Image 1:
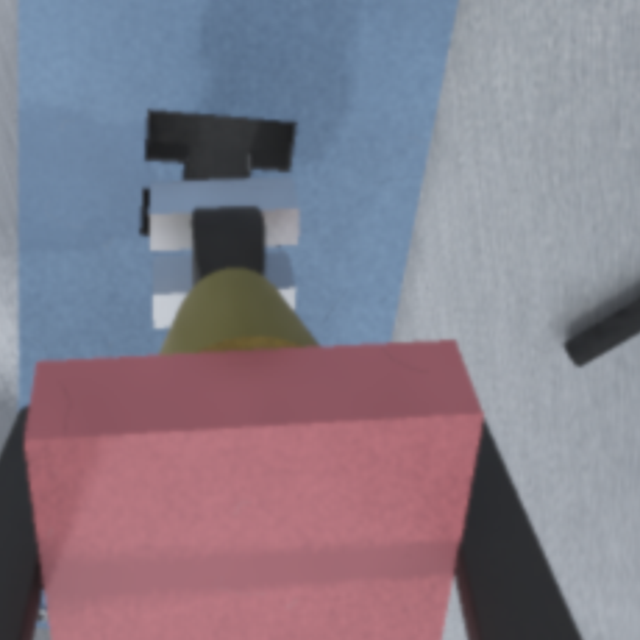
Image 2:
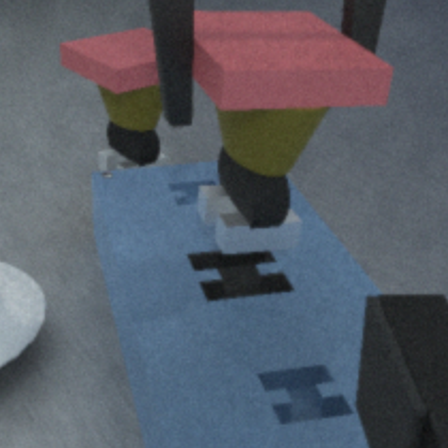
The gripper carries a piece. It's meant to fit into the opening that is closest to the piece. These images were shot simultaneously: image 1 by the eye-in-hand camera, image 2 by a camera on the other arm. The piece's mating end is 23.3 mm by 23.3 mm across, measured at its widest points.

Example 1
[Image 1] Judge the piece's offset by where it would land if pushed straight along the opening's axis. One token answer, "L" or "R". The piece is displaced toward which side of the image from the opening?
R

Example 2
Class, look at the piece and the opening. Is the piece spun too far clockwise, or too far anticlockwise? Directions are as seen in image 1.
anticlockwise

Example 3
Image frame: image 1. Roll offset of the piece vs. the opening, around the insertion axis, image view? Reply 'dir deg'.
ccw 5

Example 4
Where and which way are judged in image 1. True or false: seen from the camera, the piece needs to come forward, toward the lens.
True

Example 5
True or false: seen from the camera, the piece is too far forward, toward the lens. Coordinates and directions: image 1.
False

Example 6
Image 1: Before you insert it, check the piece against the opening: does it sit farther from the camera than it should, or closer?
Farther

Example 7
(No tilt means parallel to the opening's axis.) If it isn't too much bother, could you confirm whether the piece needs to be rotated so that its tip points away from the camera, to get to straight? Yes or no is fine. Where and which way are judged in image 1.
Yes

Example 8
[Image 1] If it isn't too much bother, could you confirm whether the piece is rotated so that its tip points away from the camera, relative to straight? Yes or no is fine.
No

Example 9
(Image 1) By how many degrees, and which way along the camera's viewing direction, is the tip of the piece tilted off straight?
4° toward the camera

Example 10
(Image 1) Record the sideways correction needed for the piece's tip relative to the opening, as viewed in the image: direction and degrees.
Right, 5°
